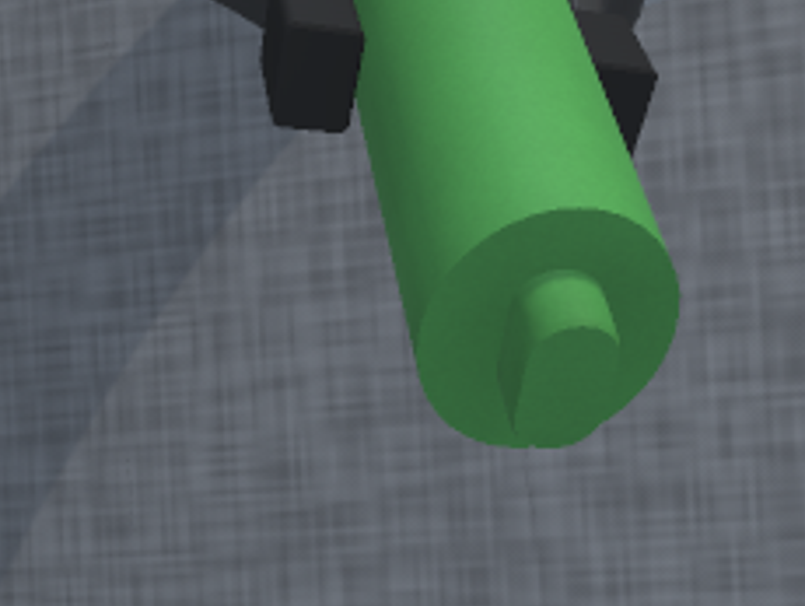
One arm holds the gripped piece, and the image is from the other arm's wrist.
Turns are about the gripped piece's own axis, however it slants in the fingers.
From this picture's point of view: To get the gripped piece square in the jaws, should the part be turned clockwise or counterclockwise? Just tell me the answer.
Clockwise
